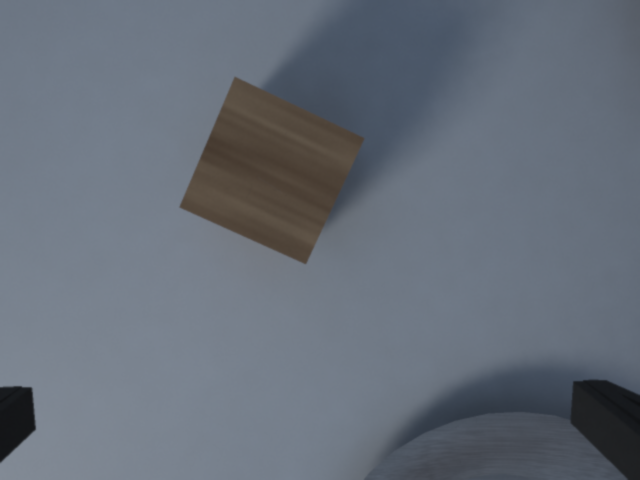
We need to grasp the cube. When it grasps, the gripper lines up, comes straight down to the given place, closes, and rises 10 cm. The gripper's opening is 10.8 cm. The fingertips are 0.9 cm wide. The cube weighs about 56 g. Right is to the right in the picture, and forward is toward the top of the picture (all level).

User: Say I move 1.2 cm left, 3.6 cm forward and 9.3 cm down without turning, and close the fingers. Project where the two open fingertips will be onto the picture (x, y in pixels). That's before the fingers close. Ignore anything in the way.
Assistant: [130, 200] and [419, 199]

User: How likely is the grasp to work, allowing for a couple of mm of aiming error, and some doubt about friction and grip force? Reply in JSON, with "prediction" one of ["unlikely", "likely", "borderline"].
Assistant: {"prediction": "likely"}
